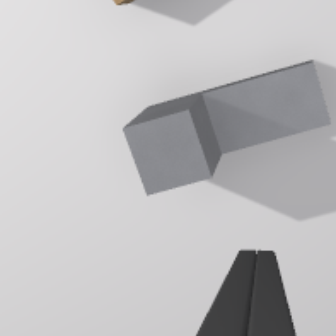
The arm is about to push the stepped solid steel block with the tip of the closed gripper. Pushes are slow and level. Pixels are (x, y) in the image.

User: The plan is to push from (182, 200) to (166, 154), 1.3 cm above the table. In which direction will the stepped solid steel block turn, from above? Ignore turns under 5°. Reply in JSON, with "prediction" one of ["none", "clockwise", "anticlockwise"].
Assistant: {"prediction": "clockwise"}

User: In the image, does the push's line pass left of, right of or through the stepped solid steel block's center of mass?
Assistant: Left of it

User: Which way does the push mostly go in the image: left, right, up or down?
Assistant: up
